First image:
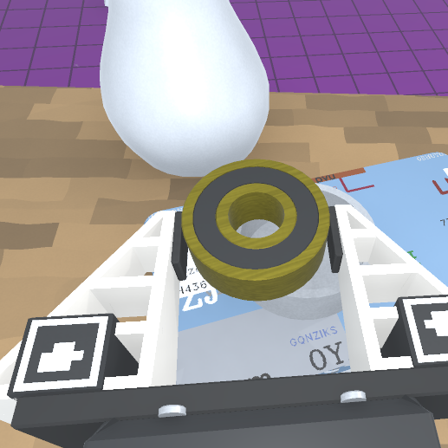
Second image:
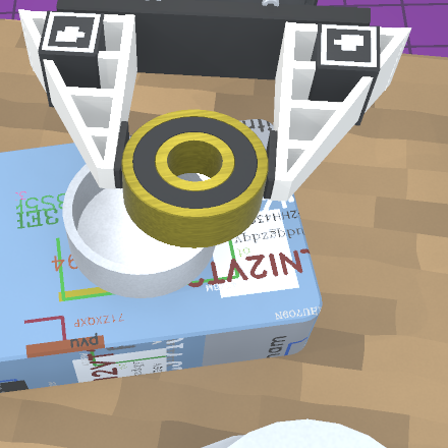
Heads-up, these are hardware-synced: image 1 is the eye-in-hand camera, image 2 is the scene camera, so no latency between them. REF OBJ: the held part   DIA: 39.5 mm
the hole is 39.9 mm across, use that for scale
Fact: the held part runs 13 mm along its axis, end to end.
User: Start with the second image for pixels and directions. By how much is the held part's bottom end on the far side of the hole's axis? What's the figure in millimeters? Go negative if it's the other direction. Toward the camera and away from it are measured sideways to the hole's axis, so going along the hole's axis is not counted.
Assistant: 2.4
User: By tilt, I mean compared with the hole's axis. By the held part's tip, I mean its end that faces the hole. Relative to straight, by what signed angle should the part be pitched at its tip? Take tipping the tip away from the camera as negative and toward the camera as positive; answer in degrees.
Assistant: -5°
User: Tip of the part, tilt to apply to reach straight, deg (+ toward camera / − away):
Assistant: -5°
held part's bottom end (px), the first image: (258, 240)
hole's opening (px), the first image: (305, 234)
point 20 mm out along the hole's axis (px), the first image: (309, 186)
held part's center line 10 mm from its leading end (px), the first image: (256, 220)
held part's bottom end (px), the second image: (192, 192)
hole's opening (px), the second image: (140, 206)
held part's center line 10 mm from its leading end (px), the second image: (194, 167)
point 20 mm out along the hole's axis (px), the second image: (138, 160)
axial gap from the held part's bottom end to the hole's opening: 3.0 mm
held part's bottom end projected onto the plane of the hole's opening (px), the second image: (191, 199)
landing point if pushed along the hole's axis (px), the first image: (259, 246)
